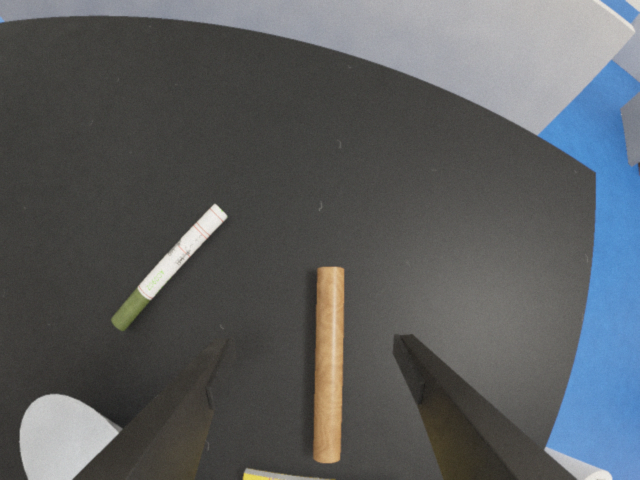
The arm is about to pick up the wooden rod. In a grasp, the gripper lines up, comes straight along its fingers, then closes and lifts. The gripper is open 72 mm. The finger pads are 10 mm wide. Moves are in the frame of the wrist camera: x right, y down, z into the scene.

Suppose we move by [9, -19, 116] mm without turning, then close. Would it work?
Yes.

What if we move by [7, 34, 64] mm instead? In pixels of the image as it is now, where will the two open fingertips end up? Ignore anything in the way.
[272, 364] and [380, 361]

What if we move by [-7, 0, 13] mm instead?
[228, 338] and [373, 336]
